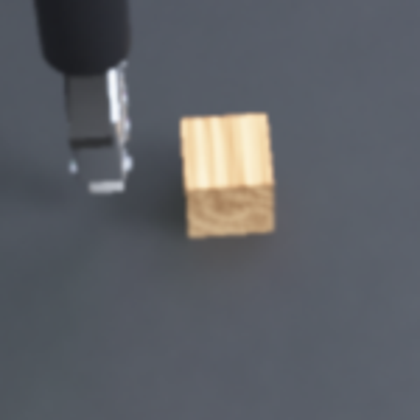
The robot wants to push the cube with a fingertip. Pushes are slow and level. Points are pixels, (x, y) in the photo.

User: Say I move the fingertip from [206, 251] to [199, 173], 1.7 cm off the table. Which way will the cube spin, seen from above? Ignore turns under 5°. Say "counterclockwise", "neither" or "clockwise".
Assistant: clockwise

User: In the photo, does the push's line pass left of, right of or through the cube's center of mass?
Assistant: Left of it

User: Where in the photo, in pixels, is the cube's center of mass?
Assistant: [227, 175]

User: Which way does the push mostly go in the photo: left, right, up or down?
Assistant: up
